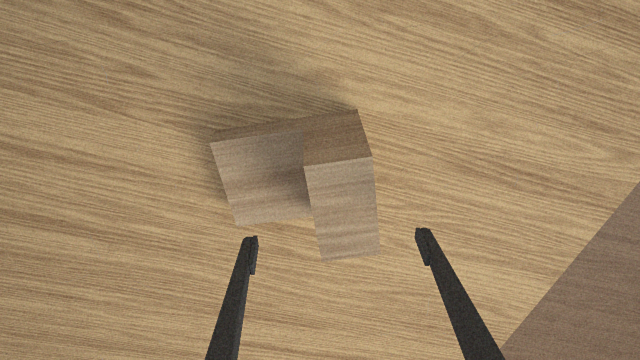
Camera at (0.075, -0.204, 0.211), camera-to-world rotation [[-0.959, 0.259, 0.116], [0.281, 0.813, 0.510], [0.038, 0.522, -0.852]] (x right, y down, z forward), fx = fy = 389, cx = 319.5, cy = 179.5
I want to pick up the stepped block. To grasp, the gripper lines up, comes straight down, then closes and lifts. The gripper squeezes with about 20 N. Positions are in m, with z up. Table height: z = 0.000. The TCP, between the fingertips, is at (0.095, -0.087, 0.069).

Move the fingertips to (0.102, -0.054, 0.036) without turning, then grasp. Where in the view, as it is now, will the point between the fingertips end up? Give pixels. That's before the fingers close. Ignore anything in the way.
(335, 245)

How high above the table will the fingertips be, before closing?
0.036 m

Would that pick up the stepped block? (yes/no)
no
